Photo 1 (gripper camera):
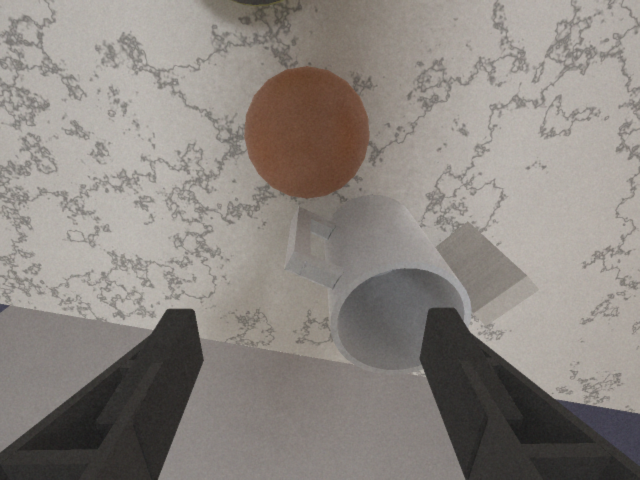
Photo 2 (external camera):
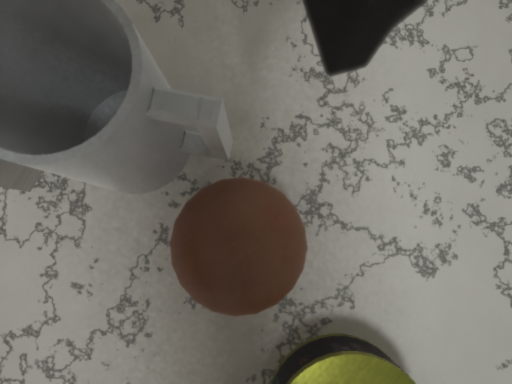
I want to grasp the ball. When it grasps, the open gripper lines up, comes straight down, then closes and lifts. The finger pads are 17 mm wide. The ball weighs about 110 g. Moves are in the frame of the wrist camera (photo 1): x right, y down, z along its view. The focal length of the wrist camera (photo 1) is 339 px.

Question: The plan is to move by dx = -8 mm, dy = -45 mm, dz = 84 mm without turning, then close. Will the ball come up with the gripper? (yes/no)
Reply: no

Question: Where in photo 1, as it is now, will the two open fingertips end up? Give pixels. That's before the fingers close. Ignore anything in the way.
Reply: [241, 208] and [361, 208]

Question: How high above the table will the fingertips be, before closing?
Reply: 63 mm

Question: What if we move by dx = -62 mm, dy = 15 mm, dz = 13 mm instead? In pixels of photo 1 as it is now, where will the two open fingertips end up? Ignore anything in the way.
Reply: [24, 372] and [224, 370]

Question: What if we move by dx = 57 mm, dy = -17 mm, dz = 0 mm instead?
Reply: [398, 276] and [618, 276]
